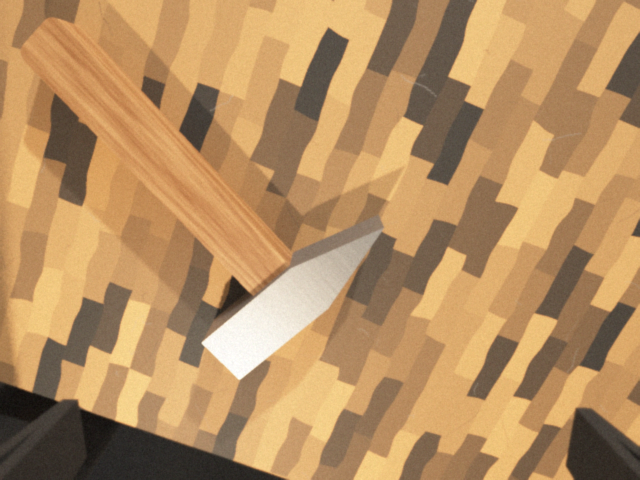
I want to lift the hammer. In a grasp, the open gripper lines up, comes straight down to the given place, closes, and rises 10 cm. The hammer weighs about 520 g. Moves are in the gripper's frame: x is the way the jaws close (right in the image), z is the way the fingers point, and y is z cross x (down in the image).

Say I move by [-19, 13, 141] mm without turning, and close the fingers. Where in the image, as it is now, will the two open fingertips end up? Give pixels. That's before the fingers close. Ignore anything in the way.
[188, 265] and [387, 268]

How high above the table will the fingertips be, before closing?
16 mm

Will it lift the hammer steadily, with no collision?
No
